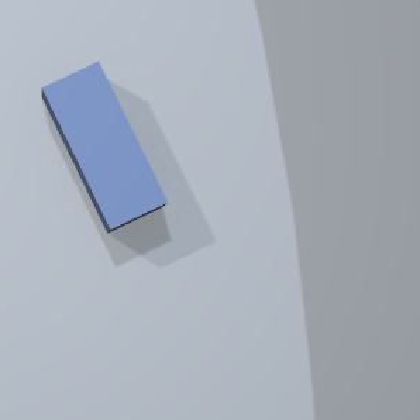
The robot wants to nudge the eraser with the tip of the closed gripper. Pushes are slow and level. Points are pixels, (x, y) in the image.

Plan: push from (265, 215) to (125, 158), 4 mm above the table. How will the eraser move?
It slides, and turns clockwise by about 15° (seen from above).
